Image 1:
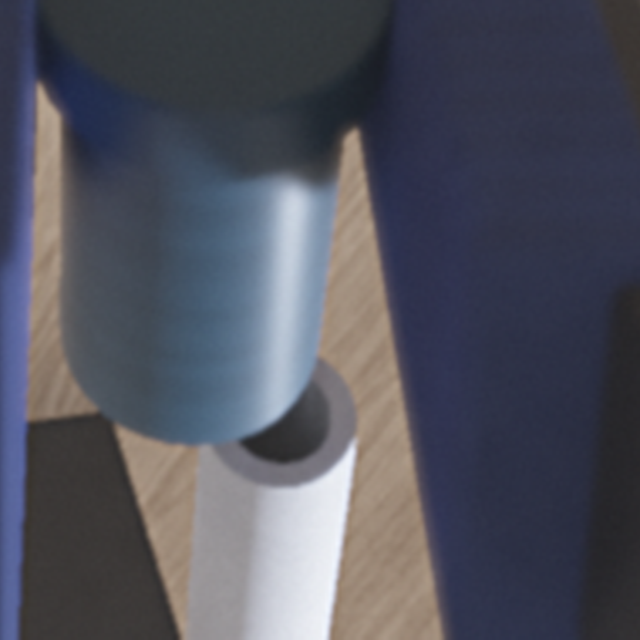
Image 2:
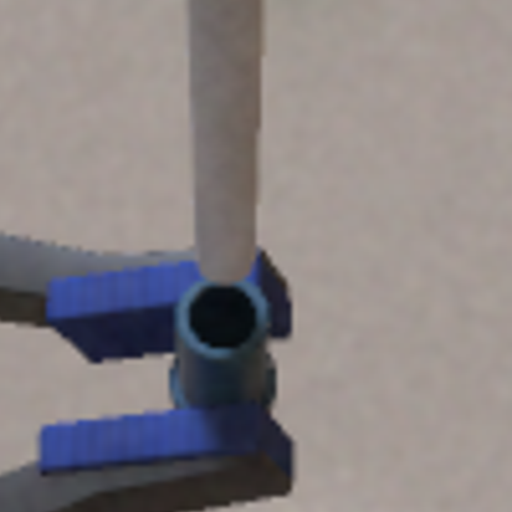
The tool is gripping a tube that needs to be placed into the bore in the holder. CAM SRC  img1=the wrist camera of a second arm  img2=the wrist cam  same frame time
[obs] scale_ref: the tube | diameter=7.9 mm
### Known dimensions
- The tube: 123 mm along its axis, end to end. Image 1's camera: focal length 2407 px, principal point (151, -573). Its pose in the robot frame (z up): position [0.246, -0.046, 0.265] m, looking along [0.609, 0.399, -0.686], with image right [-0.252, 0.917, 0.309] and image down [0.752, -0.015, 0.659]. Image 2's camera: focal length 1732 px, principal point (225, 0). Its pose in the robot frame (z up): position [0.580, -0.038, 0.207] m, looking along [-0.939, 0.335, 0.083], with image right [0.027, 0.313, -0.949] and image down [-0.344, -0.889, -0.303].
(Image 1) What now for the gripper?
Move the tube 5 mm left and 1 mm toward the camera. Then slide it straight in.
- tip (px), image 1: (279, 414)
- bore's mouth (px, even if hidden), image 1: (189, 328)
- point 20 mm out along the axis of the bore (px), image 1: (175, 538)
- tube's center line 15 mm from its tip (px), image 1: (263, 563)
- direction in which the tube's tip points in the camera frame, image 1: [0.03, -0.79, -0.61]
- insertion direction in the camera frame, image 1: [0.03, -0.79, -0.61]
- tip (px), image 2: (225, 256)
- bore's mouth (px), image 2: (223, 316)
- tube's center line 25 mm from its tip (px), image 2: (225, 166)
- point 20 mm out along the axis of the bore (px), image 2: (222, 252)
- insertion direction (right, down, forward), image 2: [0.00, 0.55, 0.84]
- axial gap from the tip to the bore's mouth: 8 mm
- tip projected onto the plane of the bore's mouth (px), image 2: (225, 282)
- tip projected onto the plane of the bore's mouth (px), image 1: (289, 322)
